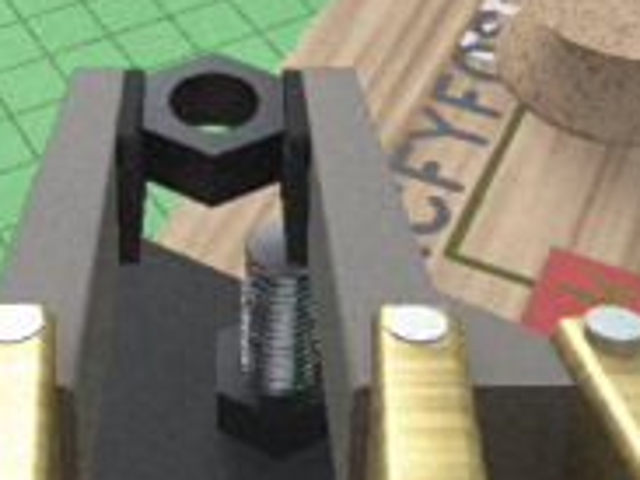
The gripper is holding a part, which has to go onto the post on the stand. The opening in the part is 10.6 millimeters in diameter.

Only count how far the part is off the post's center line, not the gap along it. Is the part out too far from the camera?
Yes
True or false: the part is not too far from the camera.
False
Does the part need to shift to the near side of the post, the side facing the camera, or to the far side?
near
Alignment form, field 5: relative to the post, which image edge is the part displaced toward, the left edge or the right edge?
Left edge
